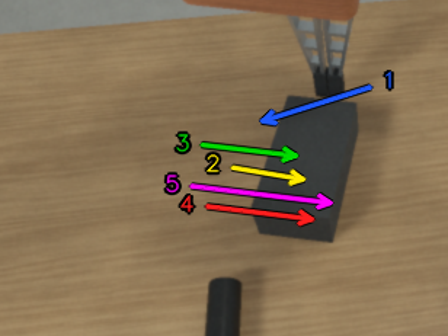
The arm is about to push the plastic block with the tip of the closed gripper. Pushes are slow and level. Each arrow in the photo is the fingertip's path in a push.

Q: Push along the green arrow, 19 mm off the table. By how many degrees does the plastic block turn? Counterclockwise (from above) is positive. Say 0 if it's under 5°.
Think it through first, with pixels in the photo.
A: The push goes from (202, 144) to (295, 155).
In the photo, it goes mostly right.
The center of mass is at (309, 166). Projected to the push's height, it's at (308, 158).
The push's line passes through the center of mass.
Pushing right, through the center of mass, slides it with almost no turn.
Answer: 0
